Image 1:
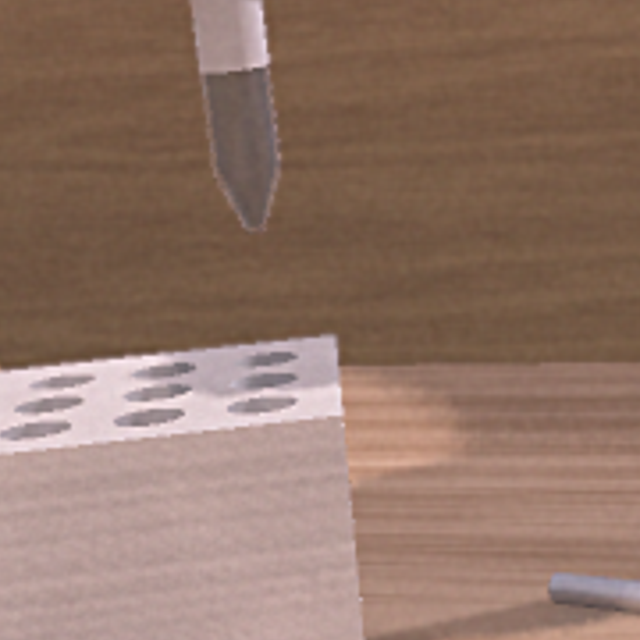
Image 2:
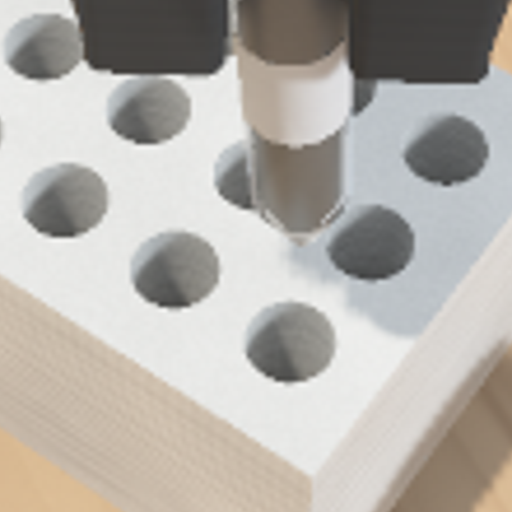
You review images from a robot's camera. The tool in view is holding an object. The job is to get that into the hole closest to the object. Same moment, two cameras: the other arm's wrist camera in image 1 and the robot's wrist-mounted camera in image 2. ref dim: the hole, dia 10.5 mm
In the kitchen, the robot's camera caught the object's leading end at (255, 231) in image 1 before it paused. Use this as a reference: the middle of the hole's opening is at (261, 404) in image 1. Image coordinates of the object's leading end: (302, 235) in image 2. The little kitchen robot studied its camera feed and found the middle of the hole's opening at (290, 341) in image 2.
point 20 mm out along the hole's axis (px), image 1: (248, 267)
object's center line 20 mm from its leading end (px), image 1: (237, 94)
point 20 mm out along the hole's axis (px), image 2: (294, 249)
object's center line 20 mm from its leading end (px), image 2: (297, 123)
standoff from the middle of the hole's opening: 25 mm
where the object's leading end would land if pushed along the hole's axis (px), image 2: (296, 353)
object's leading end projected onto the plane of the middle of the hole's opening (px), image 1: (271, 405)
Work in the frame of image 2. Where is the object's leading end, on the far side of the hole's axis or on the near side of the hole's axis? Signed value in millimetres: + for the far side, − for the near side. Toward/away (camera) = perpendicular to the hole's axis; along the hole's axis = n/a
-2
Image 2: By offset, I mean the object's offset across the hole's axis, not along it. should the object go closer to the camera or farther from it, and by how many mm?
farther from the camera, 2 mm
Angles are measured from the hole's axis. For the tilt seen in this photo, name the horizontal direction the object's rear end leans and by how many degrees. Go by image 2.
Left, 3°
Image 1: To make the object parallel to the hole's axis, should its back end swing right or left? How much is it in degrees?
2° right
